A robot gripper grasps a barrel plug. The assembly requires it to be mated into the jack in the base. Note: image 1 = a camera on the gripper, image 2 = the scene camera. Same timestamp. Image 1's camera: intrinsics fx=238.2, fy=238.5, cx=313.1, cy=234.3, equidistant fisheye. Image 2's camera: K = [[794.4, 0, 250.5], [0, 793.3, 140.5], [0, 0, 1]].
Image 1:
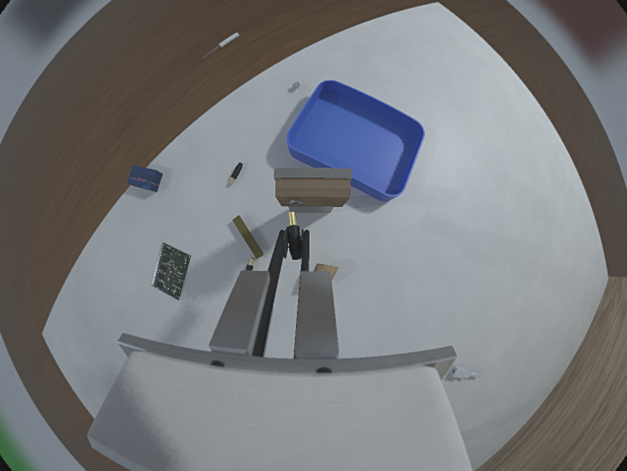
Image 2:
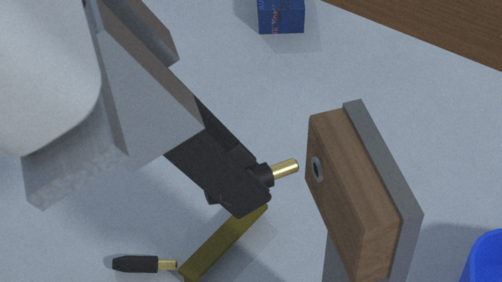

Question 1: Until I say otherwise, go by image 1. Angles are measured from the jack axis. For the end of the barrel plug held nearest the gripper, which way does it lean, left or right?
right
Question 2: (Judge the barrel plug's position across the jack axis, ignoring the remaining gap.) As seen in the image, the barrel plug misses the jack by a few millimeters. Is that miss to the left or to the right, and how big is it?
To the left, 3 mm
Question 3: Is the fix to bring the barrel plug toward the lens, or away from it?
Away from the lens, 2 mm.
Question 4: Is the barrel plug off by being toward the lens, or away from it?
Toward the lens, 2 mm.
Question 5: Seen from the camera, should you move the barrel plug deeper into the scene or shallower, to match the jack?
Deeper
